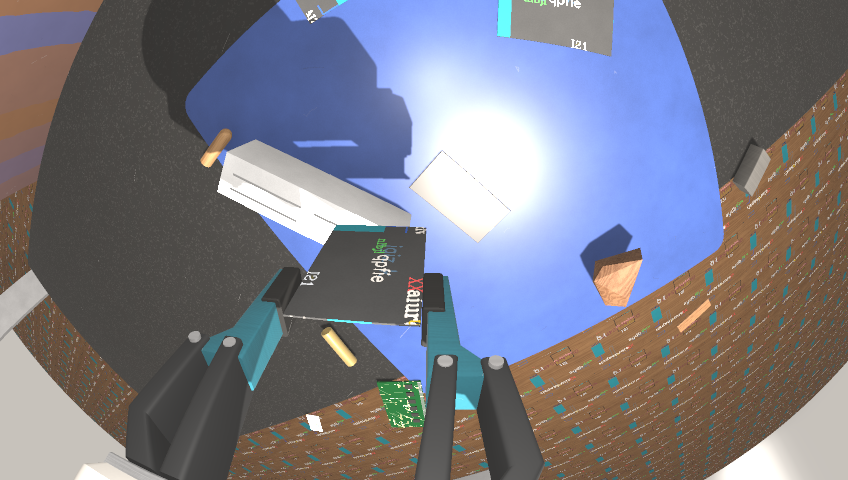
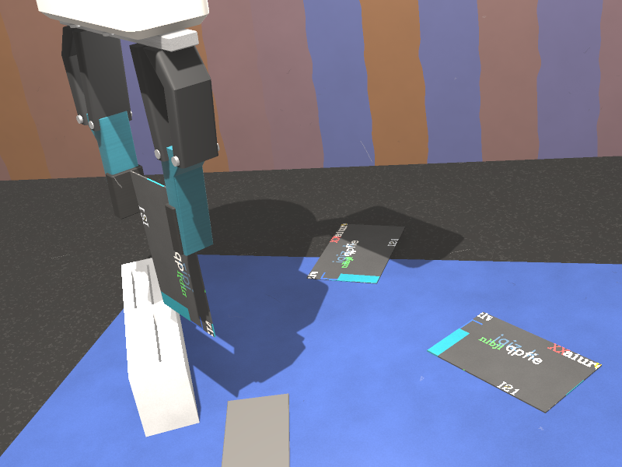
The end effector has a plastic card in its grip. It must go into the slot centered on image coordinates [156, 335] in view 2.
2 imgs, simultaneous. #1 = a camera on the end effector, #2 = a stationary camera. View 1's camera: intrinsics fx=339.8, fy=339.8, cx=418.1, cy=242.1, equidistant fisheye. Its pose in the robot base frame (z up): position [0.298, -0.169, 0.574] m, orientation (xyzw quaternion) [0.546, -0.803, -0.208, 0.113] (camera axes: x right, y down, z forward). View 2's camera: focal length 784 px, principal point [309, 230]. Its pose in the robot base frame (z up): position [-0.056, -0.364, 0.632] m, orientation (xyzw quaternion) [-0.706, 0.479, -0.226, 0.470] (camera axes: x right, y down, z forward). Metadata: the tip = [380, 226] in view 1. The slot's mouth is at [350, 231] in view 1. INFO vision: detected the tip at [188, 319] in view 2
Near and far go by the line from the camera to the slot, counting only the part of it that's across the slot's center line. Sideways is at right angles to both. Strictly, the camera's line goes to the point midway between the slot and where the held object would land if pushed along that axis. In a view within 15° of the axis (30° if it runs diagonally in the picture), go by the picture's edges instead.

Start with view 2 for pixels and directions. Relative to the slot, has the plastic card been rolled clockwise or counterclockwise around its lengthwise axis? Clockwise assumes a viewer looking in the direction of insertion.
counterclockwise

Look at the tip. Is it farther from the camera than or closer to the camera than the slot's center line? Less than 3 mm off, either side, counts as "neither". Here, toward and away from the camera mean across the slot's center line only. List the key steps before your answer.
View 2: tip at [188, 319], slot at [156, 335]
View 1: tip at [380, 226], slot at [350, 231]
Let g be the gap along the axis, d the offset away from view 2's camera, and s the offset to the right in view 2
s ≈ 19.7 mm
In view 2 it looks 3.8 mm out along the axis: 0.85 g + 0.53 d - 0.01 s = 3.8
In view 1 it looks 14.3 mm across the axis (right is positive): -1.0 d - 0.08 s = 14.3
Solving: g = 14.6 mm, d = -15.9 mm
Answer: closer

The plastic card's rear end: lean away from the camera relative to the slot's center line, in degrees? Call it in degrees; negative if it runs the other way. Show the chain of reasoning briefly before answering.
Tip at [188, 319]
50 mm back along its center line: [170, 242]
If it were straight, that would be at [170, 242]
The difference has a component of 0.0 px farther from the camera
At about 0.82 px/mm, that's 0.0 / 0.82 = 0.0 mm
Its rear end leans asin(0.0 / 50) = 0° that way
Answer: 0

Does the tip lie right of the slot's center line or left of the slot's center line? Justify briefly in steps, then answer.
Tip at [188, 319], slot at [156, 335]
Gap along the axis ≈ 14.8 mm
Pushed straight in, it lands at [193, 340]
Its miss has a component of 34.5 px right
Scale that way ≈ 1.75 px/mm
Offset = 34.5 / 1.75 = 19.7 mm
Answer: right
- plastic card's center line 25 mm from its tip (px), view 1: [373, 246]
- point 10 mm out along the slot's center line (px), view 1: [347, 238]
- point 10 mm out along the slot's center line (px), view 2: [153, 321]
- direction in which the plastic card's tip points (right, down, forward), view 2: [0.13, 0.88, 0.46]
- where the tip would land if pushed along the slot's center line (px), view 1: [384, 216]
